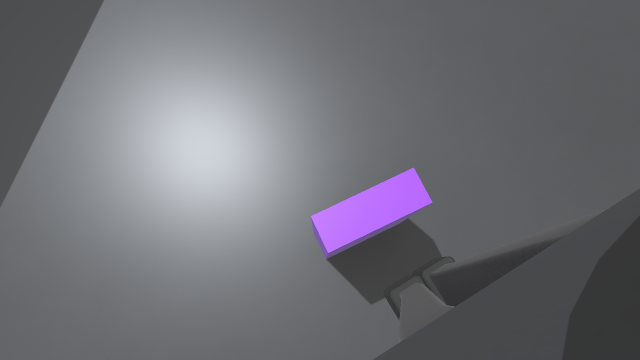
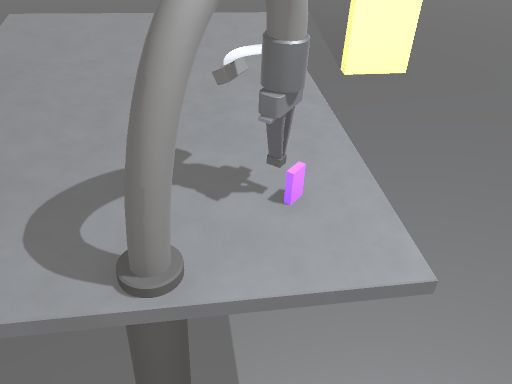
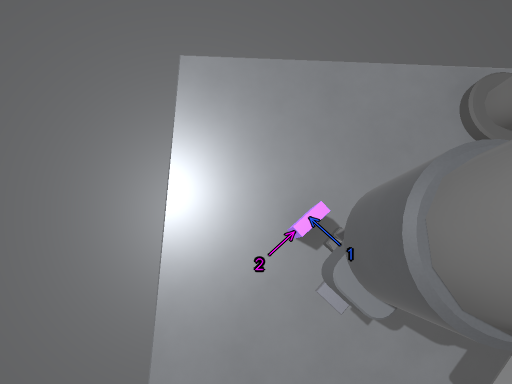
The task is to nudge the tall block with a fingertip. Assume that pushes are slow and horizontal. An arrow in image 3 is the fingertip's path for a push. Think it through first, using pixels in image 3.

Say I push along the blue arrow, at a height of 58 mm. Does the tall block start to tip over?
Center of mass: (306, 221)
Path: (339, 244) to (310, 218)
The push is 58 mm up, and the edge of the base is 7 mm past the center of mass.
Tipping takes table friction over about 0.1, and most tables have more.
Answer: Yes
